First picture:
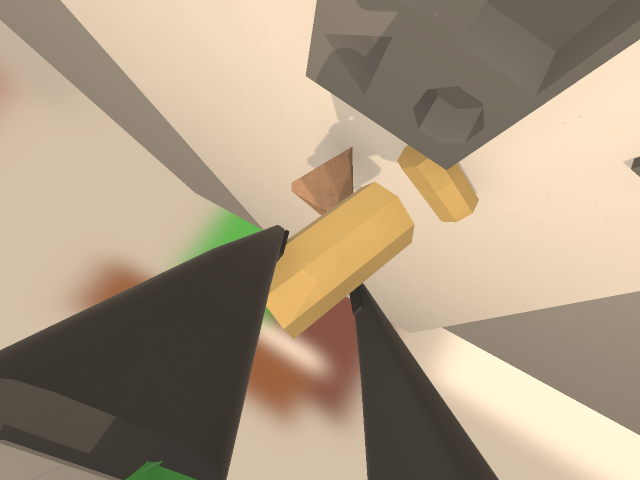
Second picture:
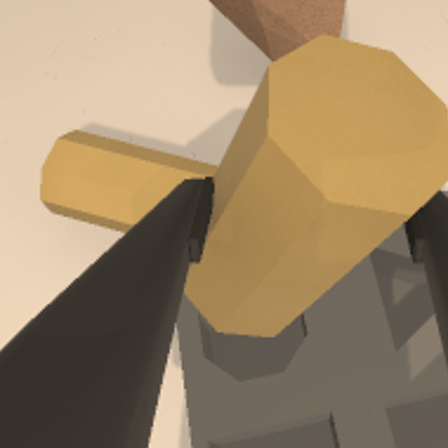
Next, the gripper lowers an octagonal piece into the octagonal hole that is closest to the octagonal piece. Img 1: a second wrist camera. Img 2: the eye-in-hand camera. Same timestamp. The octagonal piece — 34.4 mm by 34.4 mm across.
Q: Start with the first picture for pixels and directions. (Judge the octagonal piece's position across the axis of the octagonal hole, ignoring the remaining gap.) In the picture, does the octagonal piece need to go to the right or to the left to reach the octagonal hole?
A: It needs to go to the right.
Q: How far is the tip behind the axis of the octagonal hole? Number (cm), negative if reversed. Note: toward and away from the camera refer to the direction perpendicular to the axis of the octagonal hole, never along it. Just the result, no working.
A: -0.35
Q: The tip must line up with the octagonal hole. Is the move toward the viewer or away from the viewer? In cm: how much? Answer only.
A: Away, 0.35 cm
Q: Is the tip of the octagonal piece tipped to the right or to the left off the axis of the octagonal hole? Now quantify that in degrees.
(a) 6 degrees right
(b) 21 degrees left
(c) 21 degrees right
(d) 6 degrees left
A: c
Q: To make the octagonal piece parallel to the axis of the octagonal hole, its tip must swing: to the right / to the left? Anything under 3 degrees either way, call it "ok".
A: Left
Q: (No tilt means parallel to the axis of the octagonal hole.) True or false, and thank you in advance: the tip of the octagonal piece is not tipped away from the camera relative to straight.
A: False
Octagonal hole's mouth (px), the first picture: (447,117)
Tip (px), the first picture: (385,214)
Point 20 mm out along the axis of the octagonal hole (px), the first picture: (432,144)
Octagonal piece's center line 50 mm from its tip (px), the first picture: (305,275)
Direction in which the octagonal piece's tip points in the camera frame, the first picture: [0.78, -0.58, 0.23]
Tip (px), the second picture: (248,269)
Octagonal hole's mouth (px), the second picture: (252,324)
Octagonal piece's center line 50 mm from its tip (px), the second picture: (320,176)
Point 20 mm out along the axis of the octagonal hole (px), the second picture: (247,310)
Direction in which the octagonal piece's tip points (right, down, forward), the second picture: [-0.35, 0.49, 0.79]
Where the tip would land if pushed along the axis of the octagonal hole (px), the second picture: (264,328)
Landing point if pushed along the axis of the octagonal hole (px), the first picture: (444,110)
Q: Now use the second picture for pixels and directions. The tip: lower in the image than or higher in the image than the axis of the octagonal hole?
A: Lower
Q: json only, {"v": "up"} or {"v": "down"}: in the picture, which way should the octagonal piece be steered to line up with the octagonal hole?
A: {"v": "up"}
